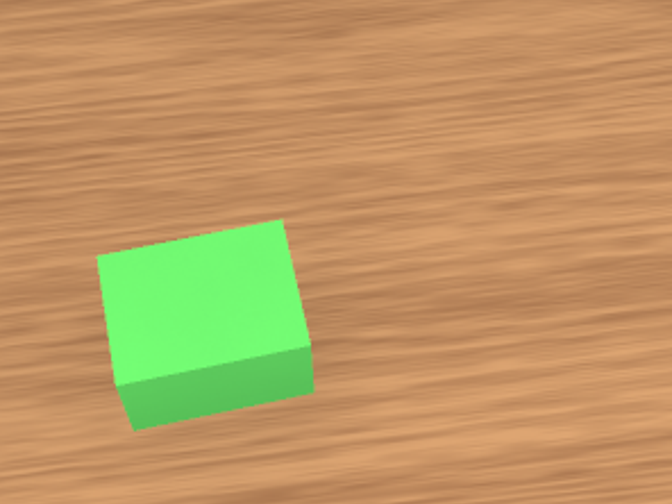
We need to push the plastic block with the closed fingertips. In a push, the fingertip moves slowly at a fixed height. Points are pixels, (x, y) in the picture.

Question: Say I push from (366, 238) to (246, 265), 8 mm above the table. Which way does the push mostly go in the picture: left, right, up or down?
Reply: left

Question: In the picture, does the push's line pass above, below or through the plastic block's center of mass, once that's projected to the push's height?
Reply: Above it

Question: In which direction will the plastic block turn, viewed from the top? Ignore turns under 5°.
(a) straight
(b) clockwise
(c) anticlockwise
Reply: c
